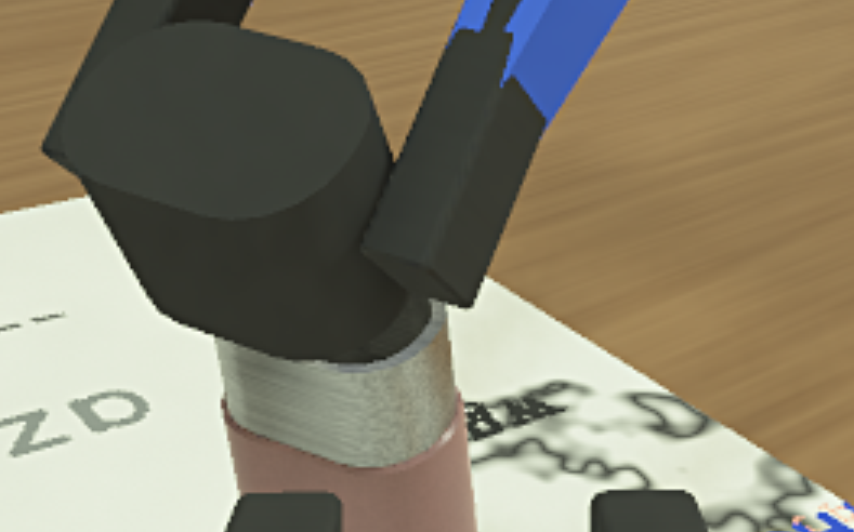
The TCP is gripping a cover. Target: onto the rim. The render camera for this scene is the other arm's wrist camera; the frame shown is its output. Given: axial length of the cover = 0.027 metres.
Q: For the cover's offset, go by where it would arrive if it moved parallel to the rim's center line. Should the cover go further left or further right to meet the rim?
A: right
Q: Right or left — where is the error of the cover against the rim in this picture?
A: Left
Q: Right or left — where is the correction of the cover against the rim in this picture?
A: Right
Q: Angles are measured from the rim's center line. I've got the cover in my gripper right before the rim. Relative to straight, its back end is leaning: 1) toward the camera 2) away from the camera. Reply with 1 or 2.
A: 1
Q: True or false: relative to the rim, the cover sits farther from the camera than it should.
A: False
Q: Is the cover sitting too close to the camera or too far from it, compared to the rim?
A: Too close
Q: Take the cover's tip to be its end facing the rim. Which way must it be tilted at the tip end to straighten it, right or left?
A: left
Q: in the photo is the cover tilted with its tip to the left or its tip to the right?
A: right
